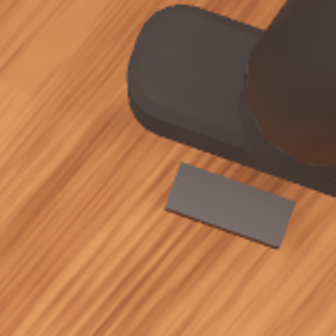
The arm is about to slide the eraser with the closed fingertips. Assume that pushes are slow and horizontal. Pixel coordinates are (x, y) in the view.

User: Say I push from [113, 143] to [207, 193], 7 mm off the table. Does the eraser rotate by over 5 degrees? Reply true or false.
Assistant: false
